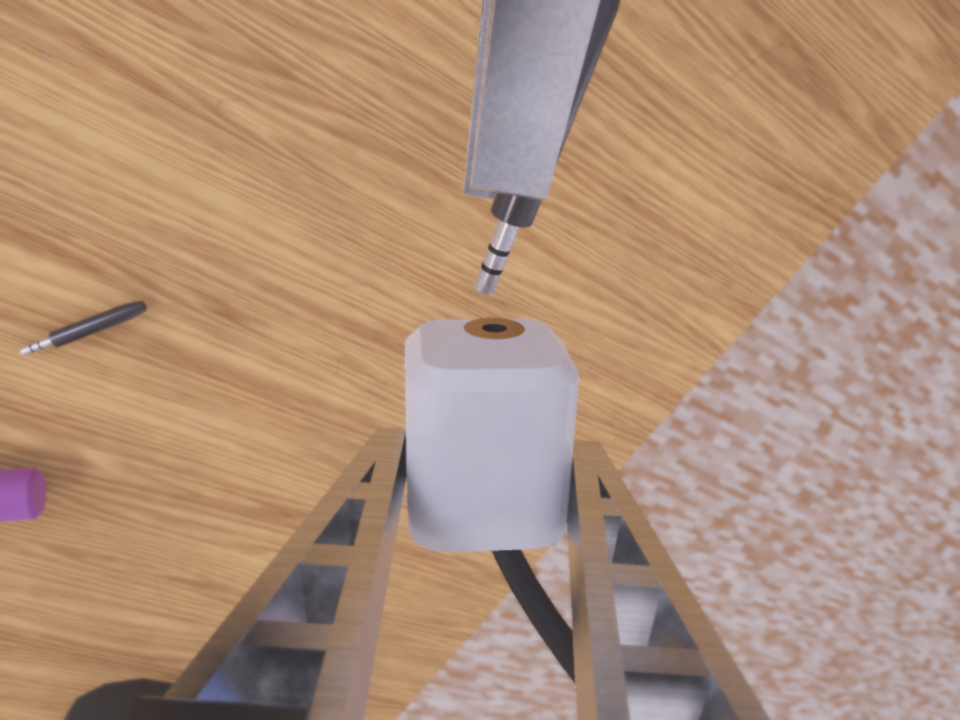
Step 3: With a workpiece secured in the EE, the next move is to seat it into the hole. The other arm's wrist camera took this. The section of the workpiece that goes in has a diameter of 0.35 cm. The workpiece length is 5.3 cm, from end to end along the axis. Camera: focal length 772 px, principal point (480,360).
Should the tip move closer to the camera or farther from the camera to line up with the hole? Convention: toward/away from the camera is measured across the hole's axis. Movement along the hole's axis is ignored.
closer
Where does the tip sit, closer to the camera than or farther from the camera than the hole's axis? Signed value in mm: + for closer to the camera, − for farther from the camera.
-9
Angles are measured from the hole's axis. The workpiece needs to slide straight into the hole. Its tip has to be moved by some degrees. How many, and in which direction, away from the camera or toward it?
12 degrees, toward the camera.
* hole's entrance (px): (494,328)
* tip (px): (483,290)
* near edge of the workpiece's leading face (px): (482,294)
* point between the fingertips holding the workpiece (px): (500,196)
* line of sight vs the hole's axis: 70 degrees
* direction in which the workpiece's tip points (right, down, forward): [-0.31, 0.77, 0.55]
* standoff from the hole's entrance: 3 mm
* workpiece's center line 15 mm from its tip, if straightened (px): (485,199)
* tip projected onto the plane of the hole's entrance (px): (482,309)
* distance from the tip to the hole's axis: 9 mm
